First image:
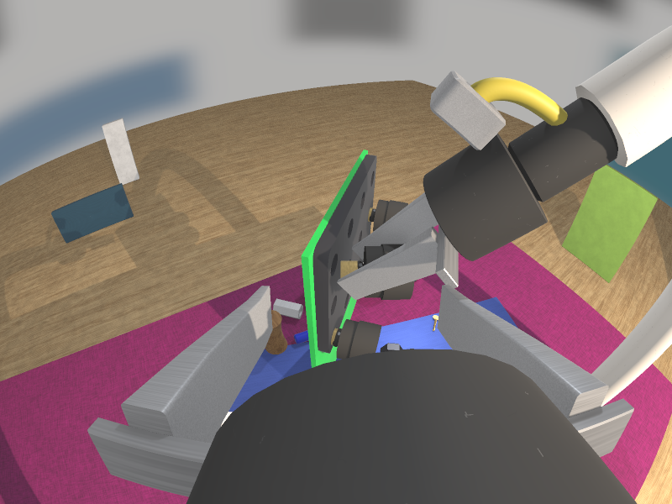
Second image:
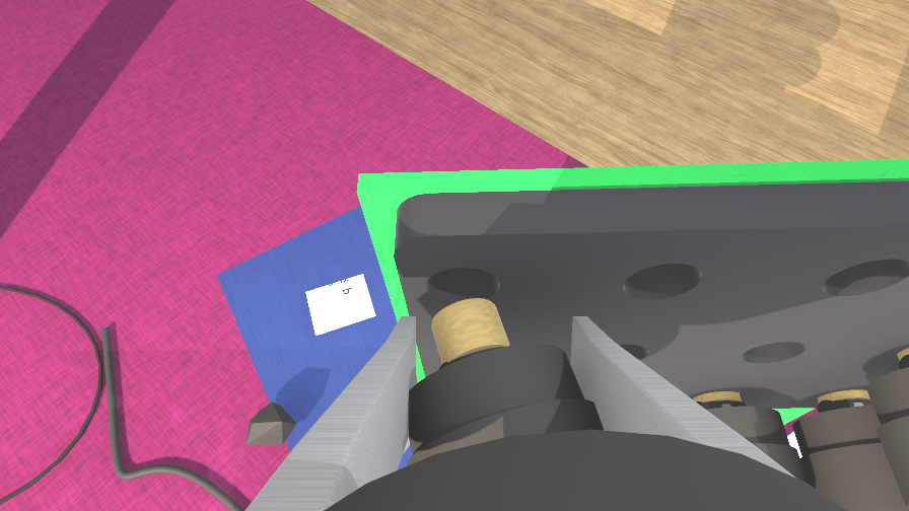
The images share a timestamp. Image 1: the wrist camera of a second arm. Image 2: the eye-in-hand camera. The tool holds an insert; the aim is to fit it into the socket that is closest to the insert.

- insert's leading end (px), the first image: (340, 271)
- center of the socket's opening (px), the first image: (334, 264)
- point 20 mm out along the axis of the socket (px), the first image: (357, 269)
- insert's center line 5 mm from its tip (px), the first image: (346, 271)
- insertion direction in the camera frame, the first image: [-0.96, -0.20, 0.22]
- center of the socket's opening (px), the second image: (462, 286)
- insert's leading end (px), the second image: (463, 315)
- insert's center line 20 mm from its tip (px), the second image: (485, 383)
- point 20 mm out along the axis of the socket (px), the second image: (463, 357)
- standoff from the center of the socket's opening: 6 mm
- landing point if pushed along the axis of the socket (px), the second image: (463, 297)
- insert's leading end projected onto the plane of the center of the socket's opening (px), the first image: (334, 270)

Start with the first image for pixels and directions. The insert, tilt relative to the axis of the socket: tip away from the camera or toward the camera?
toward

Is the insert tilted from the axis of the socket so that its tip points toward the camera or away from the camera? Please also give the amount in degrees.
10° toward

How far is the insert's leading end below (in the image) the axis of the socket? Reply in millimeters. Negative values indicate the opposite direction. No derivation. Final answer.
5

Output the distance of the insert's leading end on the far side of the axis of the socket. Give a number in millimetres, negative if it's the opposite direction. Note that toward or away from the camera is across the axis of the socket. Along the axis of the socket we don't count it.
4

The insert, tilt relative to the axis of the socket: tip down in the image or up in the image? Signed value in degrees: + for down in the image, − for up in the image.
12

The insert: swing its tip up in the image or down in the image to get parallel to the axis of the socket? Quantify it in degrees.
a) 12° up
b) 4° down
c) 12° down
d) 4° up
a

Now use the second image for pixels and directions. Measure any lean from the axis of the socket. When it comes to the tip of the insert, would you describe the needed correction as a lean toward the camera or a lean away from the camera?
Toward

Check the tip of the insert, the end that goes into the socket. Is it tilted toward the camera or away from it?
Away from it
